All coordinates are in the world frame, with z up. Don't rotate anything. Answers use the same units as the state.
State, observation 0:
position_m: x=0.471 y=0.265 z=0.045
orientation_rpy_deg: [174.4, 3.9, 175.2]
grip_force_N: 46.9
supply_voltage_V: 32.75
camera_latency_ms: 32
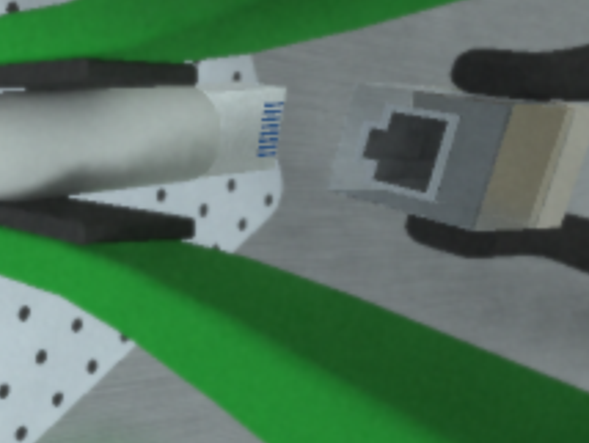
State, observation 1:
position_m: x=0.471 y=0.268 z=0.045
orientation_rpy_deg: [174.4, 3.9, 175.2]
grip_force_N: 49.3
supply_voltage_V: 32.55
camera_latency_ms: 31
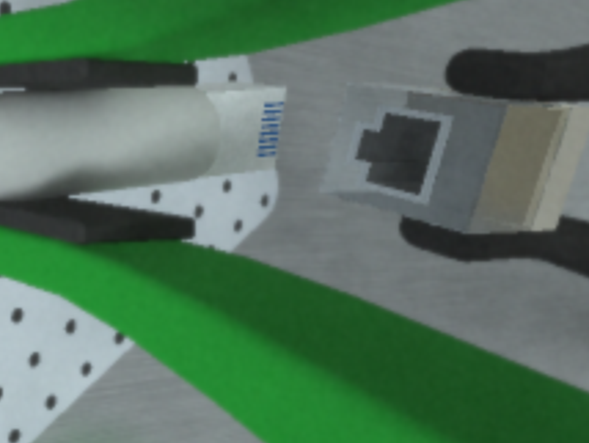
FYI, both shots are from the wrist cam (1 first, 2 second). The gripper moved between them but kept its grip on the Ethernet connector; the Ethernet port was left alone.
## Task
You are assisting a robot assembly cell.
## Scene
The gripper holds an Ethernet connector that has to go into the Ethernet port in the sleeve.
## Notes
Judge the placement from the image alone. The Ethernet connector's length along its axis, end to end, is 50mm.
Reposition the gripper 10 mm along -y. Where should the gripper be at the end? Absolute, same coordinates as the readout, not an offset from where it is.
x=0.471 y=0.258 z=0.045

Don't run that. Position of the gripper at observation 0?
x=0.471 y=0.265 z=0.045
